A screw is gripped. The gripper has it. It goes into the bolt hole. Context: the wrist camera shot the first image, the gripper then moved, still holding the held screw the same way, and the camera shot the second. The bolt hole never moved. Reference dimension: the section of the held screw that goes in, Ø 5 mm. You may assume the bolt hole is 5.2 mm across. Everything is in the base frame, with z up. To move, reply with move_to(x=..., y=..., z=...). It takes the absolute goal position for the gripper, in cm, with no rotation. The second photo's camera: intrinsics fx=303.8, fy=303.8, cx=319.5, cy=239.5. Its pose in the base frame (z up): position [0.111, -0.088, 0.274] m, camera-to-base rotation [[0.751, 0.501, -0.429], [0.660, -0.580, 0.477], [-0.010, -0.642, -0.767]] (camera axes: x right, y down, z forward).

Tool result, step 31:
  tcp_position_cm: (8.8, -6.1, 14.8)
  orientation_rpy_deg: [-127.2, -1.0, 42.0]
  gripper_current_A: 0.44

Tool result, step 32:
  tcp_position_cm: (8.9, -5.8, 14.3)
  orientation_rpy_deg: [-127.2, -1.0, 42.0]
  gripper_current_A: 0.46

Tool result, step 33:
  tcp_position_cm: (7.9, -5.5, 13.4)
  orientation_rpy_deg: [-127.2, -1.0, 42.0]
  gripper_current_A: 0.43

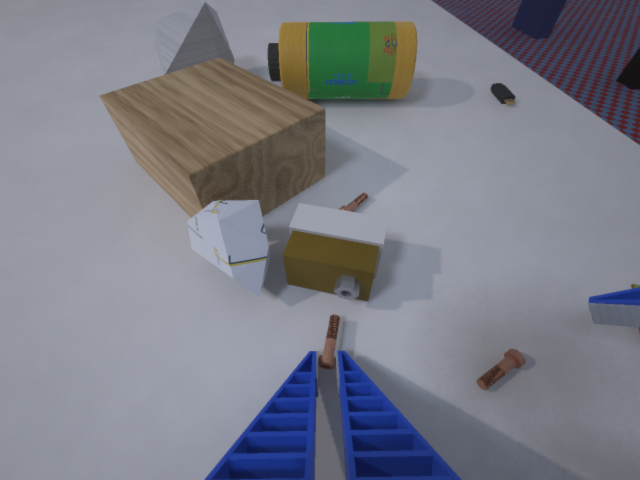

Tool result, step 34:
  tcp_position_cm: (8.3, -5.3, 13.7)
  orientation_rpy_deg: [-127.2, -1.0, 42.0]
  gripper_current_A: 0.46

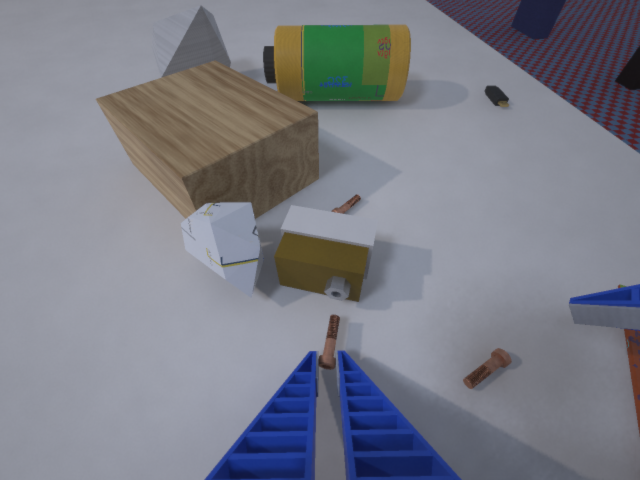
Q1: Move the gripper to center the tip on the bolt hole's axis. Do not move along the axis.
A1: move_to(x=8.2, y=-5.4, z=14.5)
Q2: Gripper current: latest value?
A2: 0.46 A
